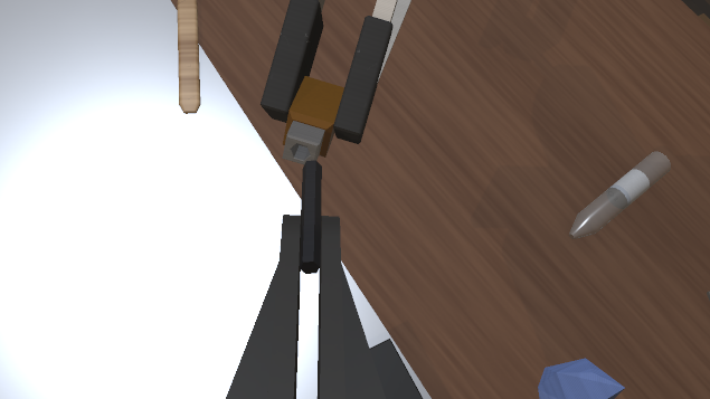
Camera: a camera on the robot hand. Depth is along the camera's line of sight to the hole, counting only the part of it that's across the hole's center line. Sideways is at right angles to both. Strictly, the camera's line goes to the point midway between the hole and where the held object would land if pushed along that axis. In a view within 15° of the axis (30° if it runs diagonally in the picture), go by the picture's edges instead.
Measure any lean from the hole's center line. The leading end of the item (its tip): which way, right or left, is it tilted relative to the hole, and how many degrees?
Left, 11.6°

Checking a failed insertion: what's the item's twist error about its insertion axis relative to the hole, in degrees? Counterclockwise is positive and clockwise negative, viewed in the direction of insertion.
19.4°

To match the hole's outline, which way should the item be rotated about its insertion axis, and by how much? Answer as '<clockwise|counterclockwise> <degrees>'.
clockwise 19.4

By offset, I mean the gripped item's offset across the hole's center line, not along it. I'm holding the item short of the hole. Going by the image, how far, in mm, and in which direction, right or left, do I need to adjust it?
3.6 mm, left

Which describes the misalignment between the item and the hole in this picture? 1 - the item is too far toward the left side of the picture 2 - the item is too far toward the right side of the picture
2

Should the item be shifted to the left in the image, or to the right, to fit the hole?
It should be shifted to the left.
